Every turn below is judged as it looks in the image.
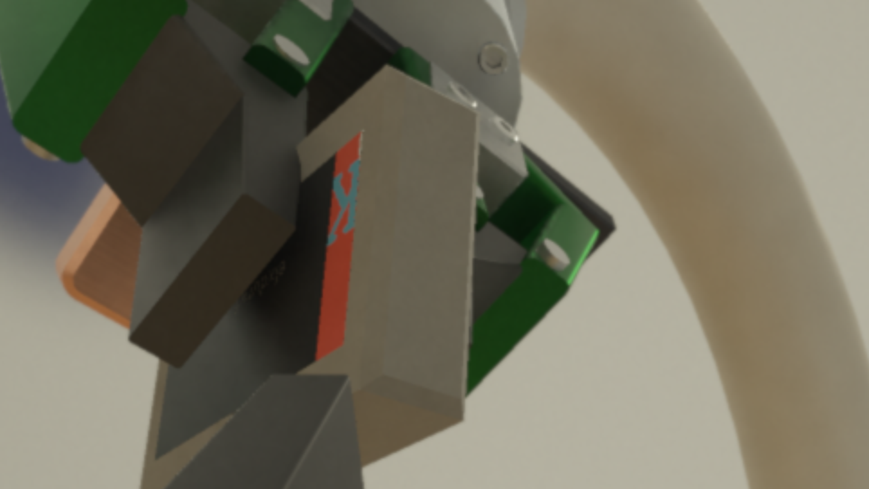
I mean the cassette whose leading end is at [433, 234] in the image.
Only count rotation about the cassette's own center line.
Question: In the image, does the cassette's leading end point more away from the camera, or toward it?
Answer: toward
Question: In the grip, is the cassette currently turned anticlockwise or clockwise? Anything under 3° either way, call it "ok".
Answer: anticlockwise
